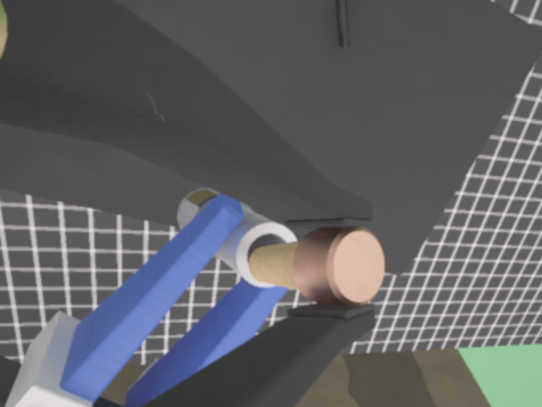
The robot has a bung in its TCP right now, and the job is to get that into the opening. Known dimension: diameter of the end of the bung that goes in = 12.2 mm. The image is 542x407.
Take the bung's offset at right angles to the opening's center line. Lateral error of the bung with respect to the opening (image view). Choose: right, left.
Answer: Left

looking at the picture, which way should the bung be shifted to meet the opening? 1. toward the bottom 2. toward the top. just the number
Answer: 1

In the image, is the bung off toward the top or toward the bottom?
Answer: Top

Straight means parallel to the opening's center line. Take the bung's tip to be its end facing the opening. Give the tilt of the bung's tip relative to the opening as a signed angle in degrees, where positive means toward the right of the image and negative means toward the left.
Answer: -15°

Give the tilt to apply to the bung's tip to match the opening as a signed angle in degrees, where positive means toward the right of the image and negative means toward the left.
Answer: +15°

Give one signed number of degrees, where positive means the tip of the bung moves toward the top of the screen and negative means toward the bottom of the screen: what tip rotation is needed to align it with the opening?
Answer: 10

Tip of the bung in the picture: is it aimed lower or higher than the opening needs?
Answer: lower

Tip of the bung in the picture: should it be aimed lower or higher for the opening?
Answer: higher
